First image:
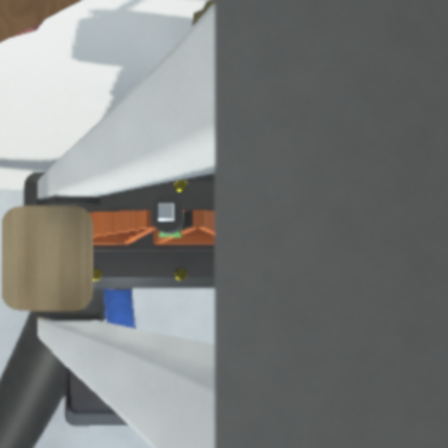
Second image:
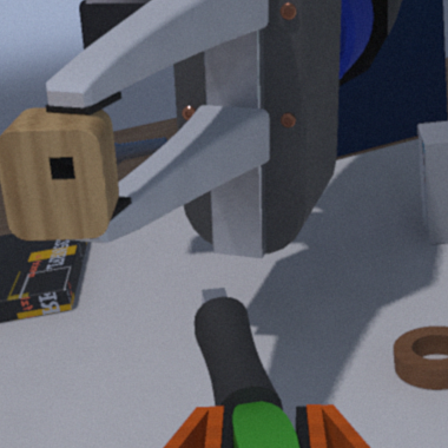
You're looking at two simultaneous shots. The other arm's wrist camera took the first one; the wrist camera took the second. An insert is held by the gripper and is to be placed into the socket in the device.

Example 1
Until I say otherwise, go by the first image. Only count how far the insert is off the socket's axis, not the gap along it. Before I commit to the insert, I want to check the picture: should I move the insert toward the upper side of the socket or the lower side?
Move it toward the lower side in the picture.

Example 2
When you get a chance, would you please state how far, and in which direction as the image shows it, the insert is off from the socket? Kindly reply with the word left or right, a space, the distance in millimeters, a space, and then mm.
right 27.3 mm

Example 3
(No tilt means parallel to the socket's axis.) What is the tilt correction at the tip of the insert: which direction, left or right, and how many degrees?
Right, 9°

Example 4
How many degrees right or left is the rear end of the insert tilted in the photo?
9° right.

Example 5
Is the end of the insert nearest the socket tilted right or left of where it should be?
left
